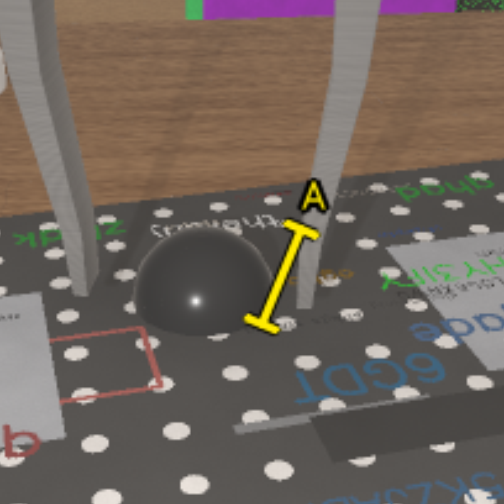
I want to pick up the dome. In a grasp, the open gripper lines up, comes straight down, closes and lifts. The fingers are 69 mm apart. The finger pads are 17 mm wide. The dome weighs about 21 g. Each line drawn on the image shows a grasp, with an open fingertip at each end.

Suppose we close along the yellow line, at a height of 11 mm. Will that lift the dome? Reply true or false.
false
